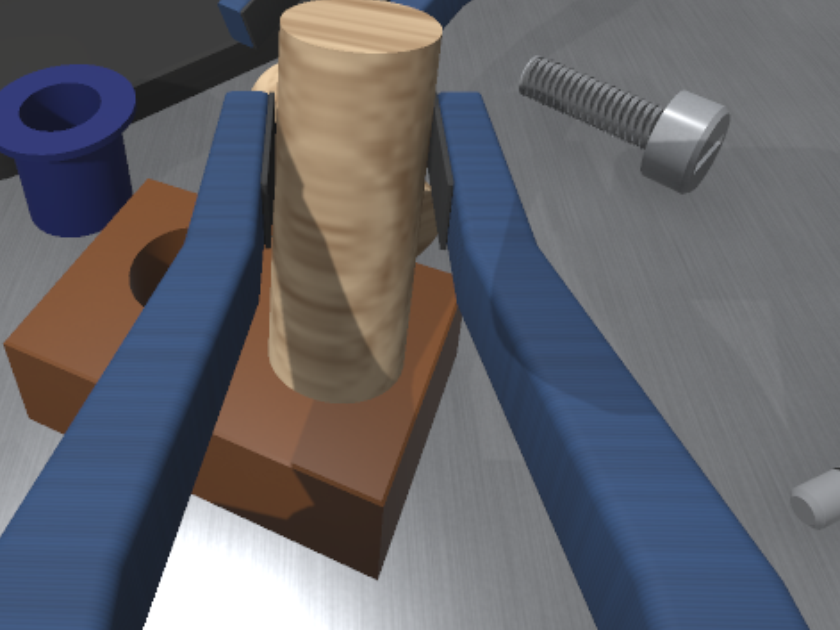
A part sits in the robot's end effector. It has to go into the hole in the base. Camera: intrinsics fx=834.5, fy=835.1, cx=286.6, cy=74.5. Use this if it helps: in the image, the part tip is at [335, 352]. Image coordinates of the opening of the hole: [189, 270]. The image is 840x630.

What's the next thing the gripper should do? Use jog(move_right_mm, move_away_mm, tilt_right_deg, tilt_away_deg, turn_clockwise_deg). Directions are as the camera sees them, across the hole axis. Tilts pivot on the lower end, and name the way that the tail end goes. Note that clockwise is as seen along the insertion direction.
jog(-24.2, 24.4, -4, -11, 0)
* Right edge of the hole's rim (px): [248, 265]
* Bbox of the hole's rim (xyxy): [128, 227, 248, 319]
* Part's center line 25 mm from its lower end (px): [345, 219]
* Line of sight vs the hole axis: 43°
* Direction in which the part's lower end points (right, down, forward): [-0.04, 0.92, 0.39]
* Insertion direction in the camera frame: [0.03, 0.82, 0.57]
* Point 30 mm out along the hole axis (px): [172, 145]
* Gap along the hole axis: 5.0 mm
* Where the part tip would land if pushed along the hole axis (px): [335, 371]
